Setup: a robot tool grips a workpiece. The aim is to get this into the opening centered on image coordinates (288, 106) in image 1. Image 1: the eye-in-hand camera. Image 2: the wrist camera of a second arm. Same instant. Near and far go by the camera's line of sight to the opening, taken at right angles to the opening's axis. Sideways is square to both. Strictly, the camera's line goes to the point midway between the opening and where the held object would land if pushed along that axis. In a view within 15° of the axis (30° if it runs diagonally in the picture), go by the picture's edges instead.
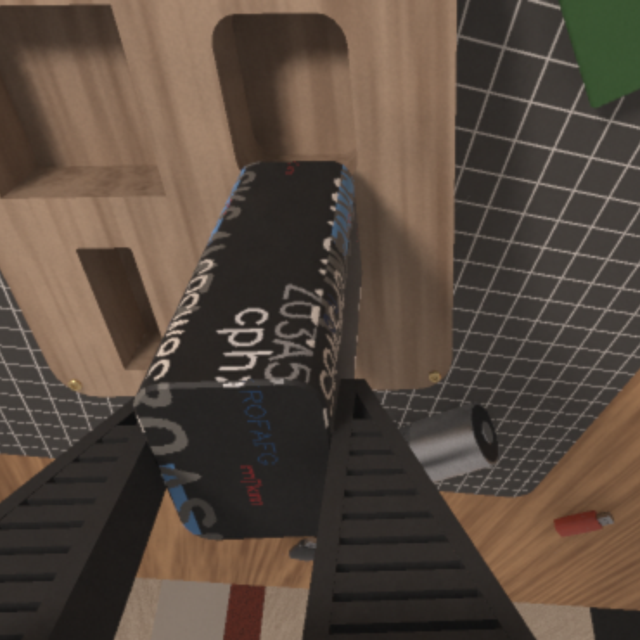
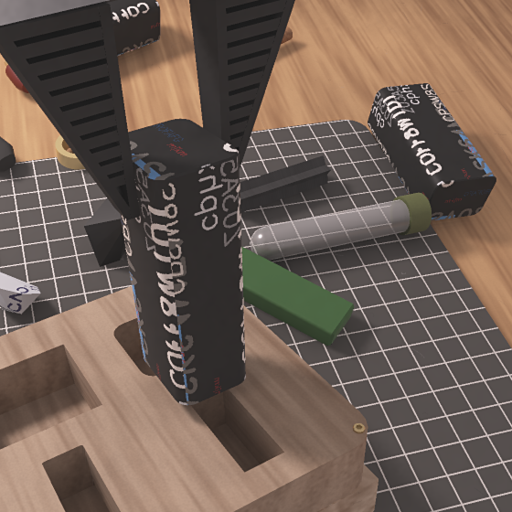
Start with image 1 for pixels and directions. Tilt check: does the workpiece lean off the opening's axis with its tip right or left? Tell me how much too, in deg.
left, 1.1°
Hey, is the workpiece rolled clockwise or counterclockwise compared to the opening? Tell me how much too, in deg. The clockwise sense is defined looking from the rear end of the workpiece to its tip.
0.0°
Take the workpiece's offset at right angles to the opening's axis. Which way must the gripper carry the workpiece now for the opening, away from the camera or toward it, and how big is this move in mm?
Toward the camera, 25.0 mm.
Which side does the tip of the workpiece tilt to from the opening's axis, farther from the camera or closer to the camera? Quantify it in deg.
0.0°
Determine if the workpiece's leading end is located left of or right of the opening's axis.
right
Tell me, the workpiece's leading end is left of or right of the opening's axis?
right
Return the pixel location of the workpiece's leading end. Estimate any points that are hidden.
(304, 230)
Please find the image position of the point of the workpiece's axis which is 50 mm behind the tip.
(277, 342)
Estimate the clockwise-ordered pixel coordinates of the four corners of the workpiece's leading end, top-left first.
(237, 164), (349, 161), (361, 287), (264, 290)
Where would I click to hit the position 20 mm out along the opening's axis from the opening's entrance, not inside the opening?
(275, 134)
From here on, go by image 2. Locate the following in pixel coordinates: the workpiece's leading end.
(193, 366)
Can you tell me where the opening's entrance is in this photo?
(160, 339)
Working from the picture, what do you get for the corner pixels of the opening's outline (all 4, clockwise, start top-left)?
(108, 329), (172, 303), (216, 350), (147, 380)
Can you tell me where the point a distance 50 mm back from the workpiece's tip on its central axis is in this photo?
(182, 250)
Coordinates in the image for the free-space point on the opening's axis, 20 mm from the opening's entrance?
(154, 299)
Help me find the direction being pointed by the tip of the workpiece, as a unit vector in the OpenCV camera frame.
[0.08, 0.76, 0.65]
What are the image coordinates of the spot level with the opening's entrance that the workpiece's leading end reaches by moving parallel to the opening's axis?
(195, 378)
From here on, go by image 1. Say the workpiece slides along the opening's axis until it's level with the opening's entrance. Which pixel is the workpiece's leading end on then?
(306, 220)
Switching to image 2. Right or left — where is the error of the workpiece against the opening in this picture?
Right
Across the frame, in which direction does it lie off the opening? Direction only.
right
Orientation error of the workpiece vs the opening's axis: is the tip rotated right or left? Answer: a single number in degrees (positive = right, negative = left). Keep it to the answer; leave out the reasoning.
-1.1
